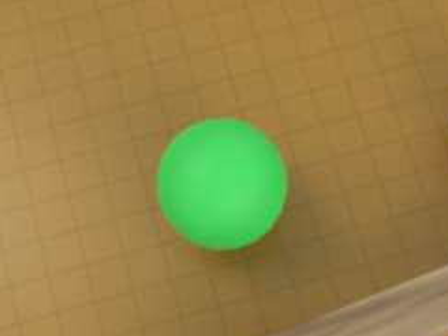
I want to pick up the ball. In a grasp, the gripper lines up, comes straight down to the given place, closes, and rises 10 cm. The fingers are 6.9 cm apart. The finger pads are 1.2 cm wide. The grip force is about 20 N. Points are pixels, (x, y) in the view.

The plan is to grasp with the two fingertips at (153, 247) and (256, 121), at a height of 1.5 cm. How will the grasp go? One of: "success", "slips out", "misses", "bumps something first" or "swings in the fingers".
success
